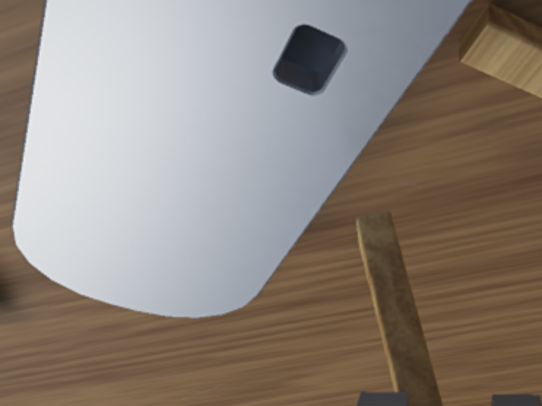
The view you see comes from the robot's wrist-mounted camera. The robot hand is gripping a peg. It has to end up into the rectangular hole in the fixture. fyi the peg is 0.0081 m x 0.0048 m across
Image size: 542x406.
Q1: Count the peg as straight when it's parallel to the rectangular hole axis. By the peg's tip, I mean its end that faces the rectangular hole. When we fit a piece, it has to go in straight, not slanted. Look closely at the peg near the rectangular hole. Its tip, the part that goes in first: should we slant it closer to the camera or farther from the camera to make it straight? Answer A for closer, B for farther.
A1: B
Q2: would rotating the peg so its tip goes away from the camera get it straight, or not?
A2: yes
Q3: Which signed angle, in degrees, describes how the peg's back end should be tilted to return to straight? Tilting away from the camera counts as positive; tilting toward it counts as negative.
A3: -2°
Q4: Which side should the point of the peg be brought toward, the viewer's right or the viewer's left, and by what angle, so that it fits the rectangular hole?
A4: The viewer's right, 16°
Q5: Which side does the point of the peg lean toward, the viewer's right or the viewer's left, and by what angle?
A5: The viewer's left, 16°
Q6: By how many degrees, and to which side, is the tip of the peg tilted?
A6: 16° to the left
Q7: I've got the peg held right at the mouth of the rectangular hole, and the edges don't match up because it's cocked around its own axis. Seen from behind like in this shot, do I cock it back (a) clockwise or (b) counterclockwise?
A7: a
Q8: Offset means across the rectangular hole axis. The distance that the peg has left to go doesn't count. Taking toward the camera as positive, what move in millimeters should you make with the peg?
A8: 22 mm
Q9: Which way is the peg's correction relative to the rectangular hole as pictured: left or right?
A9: Left
